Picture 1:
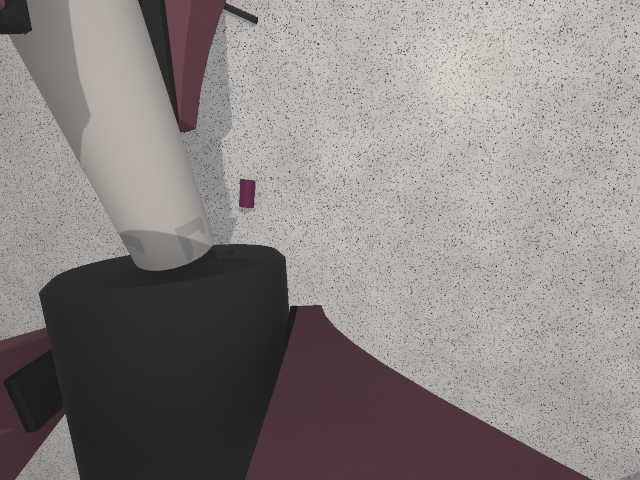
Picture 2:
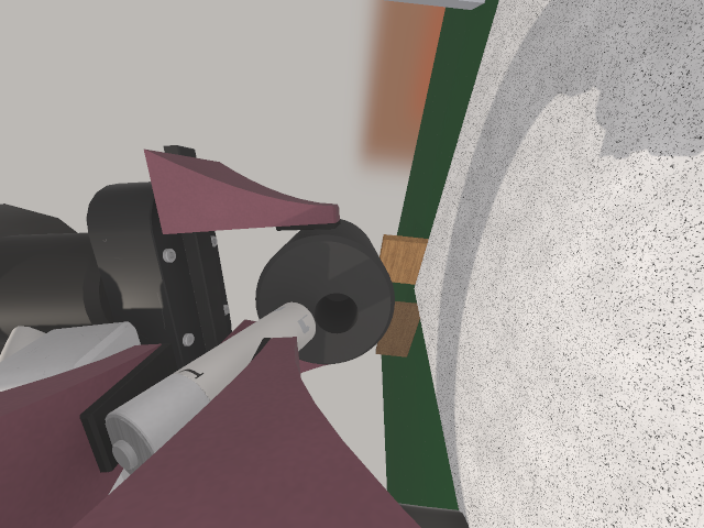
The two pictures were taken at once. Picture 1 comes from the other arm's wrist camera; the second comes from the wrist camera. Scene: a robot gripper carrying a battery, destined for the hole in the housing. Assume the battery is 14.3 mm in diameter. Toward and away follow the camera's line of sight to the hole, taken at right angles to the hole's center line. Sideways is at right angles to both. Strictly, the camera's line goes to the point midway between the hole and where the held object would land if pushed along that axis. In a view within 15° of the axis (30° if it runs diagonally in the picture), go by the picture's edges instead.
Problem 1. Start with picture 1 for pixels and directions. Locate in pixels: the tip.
(176, 249)
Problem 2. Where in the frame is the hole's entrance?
(203, 255)
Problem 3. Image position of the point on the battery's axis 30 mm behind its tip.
(97, 62)
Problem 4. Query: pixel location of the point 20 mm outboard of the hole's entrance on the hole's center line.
(194, 172)
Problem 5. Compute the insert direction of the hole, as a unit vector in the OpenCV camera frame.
[0.05, 0.99, 0.15]
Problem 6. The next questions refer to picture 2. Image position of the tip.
(297, 322)
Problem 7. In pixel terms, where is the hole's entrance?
(336, 313)
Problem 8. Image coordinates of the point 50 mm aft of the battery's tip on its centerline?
(129, 451)
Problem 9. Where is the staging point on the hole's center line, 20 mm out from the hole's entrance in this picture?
(335, 345)
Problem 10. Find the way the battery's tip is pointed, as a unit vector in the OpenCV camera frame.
[0.39, -0.26, 0.89]
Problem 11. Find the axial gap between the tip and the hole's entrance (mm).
3.7 mm
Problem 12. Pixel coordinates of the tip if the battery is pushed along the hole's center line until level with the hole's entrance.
(298, 317)
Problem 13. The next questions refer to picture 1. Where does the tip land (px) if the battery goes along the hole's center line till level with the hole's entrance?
(179, 267)
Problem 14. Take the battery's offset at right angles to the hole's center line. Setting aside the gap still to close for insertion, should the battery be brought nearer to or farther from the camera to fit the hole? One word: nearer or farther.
farther
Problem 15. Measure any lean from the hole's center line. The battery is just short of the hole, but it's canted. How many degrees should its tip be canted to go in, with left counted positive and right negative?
+11°
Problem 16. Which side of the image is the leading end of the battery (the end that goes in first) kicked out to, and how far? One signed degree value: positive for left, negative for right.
-11°
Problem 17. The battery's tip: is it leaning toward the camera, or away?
away
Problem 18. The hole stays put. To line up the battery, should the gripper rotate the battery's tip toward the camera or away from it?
Rotate the tip 22° toward the camera.
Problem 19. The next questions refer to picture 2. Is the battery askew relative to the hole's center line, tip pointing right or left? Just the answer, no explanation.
right
